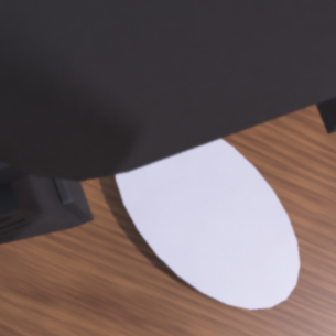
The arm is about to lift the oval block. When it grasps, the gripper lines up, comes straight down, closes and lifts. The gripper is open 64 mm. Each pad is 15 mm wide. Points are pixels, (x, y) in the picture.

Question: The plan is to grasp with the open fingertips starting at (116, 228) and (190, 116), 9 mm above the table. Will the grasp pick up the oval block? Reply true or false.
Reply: true
